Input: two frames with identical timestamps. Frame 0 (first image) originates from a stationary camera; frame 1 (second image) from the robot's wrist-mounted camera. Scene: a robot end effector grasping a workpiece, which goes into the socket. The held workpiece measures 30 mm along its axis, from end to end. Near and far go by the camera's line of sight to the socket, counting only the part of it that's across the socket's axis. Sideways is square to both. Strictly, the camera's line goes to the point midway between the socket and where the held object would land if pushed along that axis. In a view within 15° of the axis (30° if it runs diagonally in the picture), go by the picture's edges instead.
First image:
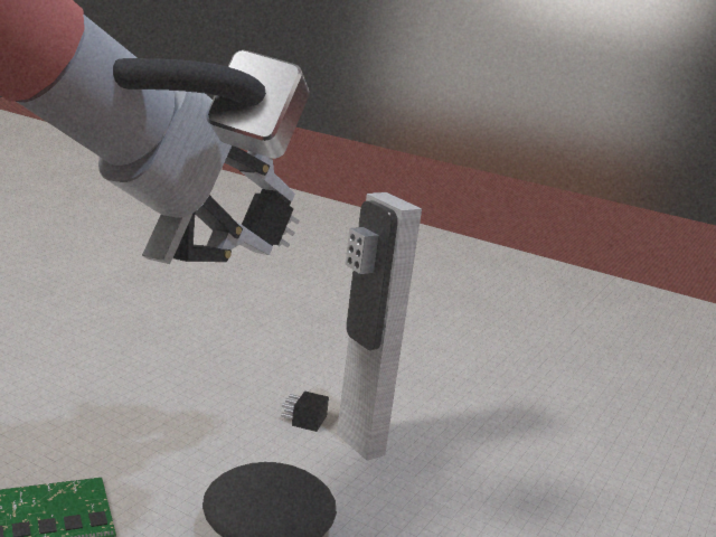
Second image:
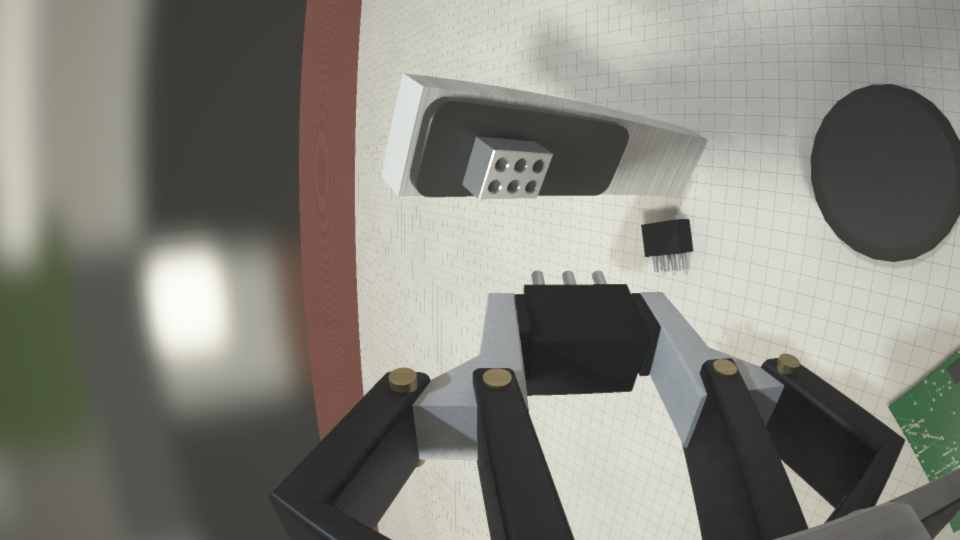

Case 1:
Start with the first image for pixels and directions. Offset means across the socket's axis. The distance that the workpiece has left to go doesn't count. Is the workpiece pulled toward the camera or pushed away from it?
pushed

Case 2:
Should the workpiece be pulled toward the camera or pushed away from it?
pulled

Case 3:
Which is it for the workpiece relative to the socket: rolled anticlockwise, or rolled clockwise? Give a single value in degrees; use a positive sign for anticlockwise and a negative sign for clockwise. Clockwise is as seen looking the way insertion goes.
16

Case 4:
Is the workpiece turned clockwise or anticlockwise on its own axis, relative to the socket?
Anticlockwise

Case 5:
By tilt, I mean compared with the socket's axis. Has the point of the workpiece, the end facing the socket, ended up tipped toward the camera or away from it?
Away from it

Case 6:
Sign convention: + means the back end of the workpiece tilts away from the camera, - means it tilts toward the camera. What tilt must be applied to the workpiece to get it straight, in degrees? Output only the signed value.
+13

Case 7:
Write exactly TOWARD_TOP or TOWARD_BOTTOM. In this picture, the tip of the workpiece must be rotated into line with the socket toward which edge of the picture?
TOWARD_TOP

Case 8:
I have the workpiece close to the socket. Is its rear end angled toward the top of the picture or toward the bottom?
Top
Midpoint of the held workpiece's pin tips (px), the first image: (288, 233)
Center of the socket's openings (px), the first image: (354, 251)
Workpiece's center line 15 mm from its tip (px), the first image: (272, 222)
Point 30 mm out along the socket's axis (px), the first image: (315, 255)
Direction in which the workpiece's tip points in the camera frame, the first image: [0.62, 0.41, 0.67]
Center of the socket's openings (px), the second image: (517, 176)
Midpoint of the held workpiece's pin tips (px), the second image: (566, 287)
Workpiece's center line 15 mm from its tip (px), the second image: (575, 325)
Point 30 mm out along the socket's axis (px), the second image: (575, 223)
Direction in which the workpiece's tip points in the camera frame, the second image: [0.00, -0.56, 0.83]
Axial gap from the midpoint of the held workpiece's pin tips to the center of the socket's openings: 45.4 mm
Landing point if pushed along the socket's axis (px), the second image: (477, 201)
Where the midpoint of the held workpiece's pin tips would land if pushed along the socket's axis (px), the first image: (348, 227)
